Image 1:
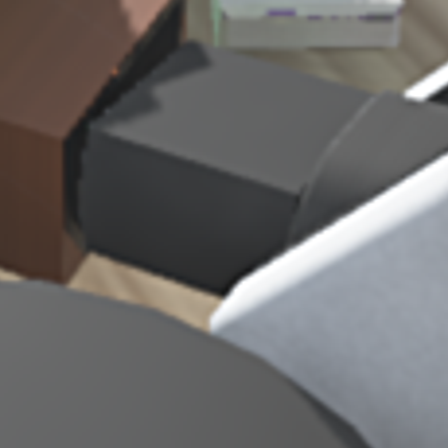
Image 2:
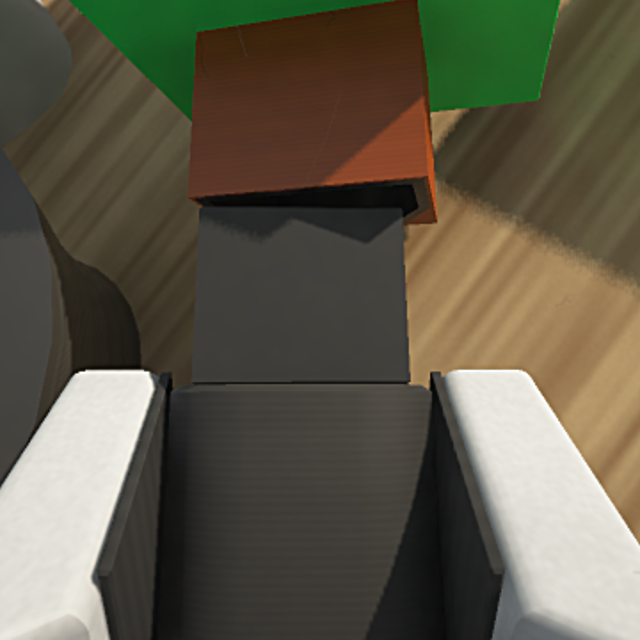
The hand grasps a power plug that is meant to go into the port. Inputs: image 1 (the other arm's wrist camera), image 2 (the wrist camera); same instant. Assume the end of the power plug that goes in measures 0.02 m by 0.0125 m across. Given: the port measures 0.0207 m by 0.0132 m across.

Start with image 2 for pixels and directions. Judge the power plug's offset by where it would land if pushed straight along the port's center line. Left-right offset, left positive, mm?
2 mm

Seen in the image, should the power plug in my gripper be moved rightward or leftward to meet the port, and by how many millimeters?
Rightward, 2 mm

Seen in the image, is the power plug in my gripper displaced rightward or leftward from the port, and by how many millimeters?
Leftward, 2 mm
